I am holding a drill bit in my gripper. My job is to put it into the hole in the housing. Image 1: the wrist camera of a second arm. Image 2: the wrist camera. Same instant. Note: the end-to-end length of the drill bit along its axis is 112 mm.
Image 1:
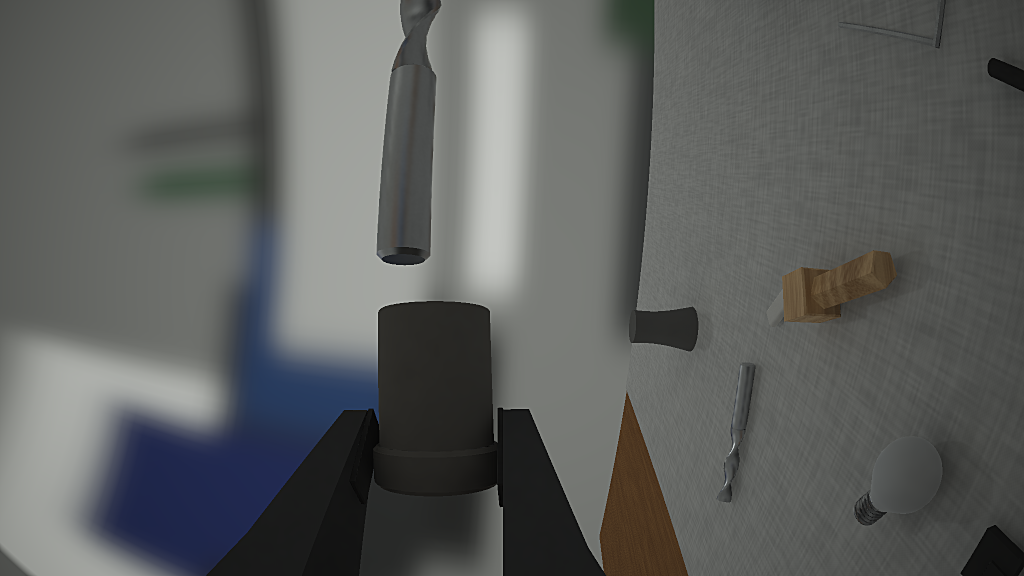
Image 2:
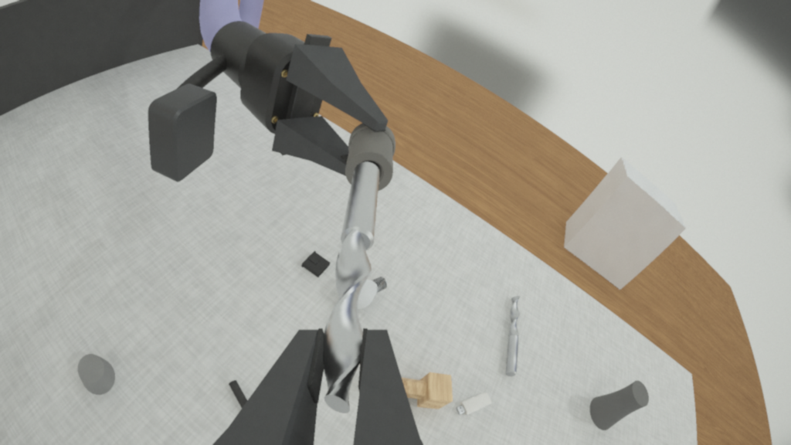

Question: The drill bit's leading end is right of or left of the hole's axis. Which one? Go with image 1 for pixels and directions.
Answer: left
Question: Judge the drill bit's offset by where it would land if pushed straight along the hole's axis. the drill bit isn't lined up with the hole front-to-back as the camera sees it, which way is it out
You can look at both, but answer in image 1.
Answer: forward, toward the camera
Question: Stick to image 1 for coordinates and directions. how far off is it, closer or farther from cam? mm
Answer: closer, 1.1 mm
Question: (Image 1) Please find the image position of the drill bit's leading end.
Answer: x=403, y=259
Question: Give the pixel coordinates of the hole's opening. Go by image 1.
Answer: x=434, y=310
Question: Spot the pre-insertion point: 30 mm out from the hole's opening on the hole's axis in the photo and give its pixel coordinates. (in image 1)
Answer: x=435, y=185
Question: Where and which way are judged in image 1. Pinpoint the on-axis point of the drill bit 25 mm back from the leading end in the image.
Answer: x=407, y=158
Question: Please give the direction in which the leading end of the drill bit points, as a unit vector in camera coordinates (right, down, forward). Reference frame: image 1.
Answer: [0.03, 0.98, -0.20]
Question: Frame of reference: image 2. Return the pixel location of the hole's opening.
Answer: x=368, y=172
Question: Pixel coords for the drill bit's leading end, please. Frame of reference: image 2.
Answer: x=366, y=171
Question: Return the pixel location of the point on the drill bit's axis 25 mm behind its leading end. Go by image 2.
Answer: x=362, y=201
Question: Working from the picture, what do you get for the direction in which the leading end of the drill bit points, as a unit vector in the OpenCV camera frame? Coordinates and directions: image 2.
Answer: [0.01, -0.61, 0.79]
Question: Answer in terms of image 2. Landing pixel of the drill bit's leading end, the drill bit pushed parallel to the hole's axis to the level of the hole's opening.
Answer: x=368, y=160
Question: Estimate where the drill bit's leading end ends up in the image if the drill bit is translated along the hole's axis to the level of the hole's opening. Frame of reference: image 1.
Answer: x=402, y=310
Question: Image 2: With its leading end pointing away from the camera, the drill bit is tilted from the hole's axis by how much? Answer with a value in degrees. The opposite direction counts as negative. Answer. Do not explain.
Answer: 0
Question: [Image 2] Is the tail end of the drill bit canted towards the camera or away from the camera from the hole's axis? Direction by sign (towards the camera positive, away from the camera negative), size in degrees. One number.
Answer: 0
